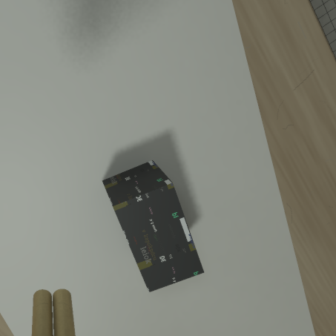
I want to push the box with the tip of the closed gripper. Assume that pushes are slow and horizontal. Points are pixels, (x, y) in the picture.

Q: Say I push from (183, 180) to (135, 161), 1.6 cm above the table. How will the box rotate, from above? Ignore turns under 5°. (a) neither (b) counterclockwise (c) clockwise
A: b

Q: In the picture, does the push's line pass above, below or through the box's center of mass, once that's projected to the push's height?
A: Above it
